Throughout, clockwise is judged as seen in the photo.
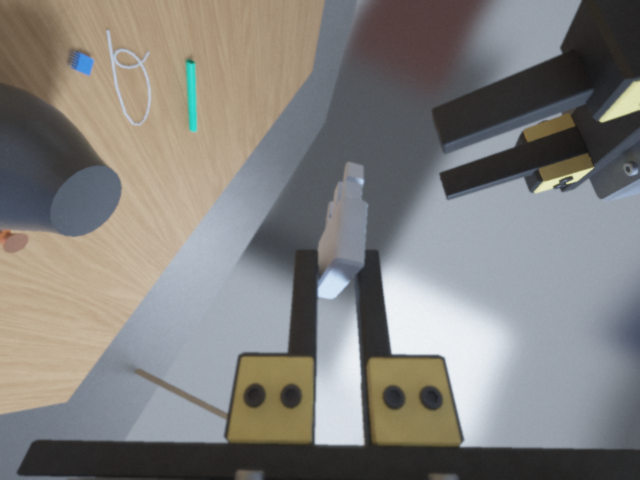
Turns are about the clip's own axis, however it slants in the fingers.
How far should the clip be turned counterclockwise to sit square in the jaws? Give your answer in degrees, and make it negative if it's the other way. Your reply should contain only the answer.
13
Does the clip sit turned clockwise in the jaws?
yes
